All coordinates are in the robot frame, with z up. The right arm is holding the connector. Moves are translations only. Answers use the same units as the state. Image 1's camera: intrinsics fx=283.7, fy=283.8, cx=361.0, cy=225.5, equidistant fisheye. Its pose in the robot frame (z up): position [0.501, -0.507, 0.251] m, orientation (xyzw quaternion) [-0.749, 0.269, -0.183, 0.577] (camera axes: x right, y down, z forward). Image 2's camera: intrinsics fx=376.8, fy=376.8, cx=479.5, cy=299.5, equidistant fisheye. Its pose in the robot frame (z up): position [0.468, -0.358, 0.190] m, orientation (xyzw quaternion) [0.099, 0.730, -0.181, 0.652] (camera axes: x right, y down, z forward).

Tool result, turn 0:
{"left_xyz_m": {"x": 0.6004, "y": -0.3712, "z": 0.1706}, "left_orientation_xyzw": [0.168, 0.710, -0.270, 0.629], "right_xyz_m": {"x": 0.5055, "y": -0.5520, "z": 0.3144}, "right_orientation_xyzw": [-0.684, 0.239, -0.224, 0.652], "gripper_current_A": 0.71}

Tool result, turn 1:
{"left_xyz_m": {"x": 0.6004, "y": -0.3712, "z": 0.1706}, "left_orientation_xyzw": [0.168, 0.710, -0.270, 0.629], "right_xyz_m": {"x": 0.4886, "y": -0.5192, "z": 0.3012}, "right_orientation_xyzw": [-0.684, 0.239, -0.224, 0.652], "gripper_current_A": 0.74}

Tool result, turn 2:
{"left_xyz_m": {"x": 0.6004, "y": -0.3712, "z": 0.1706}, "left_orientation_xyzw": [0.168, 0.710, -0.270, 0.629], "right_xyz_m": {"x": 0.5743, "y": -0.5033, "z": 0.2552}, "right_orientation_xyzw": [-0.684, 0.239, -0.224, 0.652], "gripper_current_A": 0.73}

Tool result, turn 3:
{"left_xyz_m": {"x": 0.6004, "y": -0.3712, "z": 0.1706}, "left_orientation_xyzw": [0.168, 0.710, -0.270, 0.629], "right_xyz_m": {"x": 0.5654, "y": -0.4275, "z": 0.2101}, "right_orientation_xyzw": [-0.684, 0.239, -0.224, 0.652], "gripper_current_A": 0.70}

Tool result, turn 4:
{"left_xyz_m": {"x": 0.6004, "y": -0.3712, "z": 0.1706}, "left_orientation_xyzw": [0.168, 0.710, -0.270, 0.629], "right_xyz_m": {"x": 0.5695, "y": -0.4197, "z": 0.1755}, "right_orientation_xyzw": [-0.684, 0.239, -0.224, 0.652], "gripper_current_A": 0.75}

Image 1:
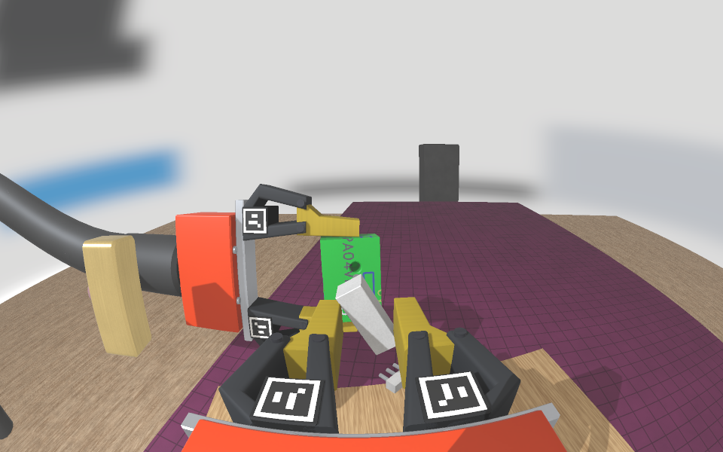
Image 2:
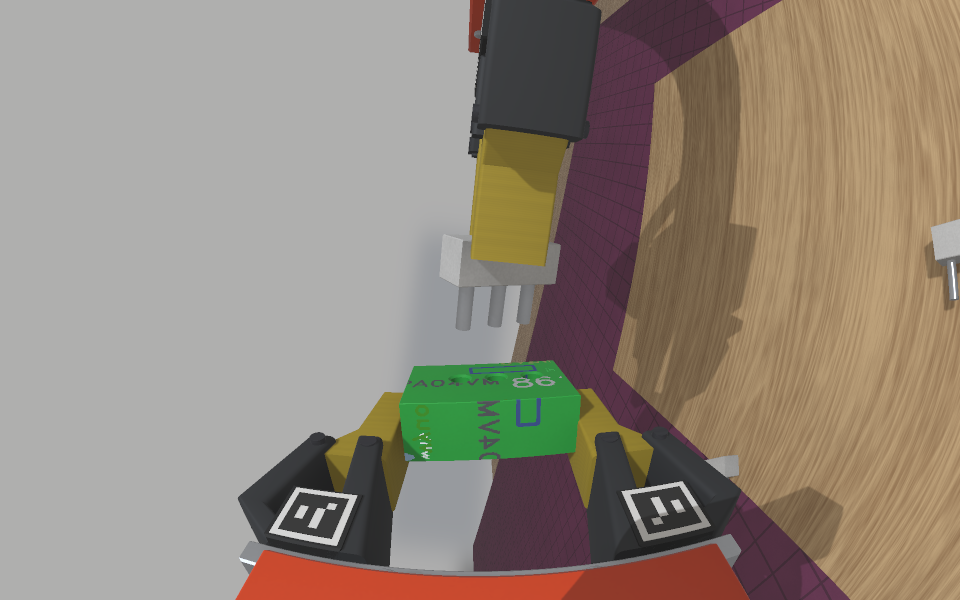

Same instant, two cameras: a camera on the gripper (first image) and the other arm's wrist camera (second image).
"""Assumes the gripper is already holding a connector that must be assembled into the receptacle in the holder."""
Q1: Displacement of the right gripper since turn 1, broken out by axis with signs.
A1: {"x": 0.0809, "y": 0.0995, "z": -0.1257}
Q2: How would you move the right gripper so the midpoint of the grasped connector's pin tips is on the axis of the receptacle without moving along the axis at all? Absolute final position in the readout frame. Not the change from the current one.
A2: {"x": 0.5655, "y": -0.4173, "z": 0.1757}
